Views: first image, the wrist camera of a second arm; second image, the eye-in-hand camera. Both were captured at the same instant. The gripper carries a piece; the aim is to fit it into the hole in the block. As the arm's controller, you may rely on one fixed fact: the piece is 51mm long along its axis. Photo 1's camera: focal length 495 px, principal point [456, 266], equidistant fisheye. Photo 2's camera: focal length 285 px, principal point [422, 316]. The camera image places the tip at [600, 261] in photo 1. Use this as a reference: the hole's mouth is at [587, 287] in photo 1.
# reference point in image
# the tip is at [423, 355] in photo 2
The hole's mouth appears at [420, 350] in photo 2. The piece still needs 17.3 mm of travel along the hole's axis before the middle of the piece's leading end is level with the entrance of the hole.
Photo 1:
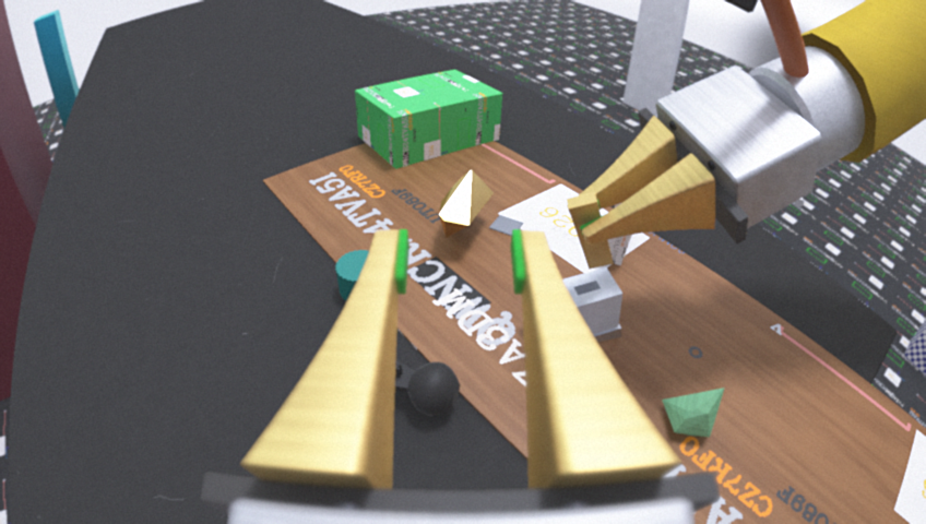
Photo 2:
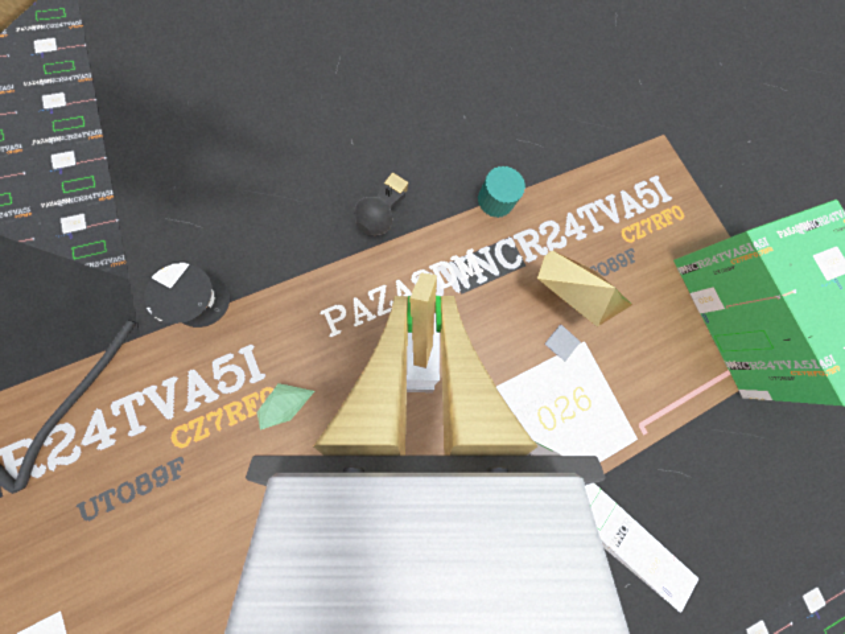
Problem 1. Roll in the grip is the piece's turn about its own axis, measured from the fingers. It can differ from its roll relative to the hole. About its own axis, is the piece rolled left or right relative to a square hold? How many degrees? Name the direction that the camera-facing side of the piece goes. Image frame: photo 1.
Left, 16°

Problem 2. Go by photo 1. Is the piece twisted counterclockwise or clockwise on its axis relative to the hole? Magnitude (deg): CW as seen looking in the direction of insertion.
Clockwise, 16°

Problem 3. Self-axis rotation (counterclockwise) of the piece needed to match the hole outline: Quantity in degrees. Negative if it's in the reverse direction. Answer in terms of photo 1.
+16

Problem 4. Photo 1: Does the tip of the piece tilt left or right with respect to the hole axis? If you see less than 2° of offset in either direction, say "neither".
Right

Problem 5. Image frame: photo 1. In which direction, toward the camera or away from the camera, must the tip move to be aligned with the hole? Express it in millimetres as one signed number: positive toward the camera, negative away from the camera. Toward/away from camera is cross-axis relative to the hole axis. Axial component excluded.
+3.5

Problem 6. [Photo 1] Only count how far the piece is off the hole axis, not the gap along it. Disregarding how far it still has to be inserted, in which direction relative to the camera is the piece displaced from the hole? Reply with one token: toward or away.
away

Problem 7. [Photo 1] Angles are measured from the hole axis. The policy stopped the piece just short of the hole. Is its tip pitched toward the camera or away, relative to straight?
Its tip is pitched away from the camera.

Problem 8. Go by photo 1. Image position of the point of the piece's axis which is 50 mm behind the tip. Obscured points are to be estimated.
[581, 201]

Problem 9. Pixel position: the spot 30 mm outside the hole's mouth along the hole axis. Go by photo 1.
[589, 247]

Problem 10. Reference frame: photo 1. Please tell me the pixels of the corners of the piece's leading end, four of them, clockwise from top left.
[586, 259], [611, 254], [613, 263], [588, 269]

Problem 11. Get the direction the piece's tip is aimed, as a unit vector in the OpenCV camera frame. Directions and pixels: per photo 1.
[0.39, 0.55, 0.74]

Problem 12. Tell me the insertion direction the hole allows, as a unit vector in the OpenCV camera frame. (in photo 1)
[0.15, 0.72, 0.68]

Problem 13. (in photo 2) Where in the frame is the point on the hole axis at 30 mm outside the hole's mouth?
[426, 334]

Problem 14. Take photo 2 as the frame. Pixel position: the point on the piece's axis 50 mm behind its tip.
[424, 288]

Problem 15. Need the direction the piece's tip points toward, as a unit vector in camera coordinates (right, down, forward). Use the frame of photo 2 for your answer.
[0.00, 0.61, 0.79]

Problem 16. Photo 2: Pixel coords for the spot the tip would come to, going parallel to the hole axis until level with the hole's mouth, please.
[420, 362]

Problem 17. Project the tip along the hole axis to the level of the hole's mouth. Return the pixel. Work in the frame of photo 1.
[598, 284]
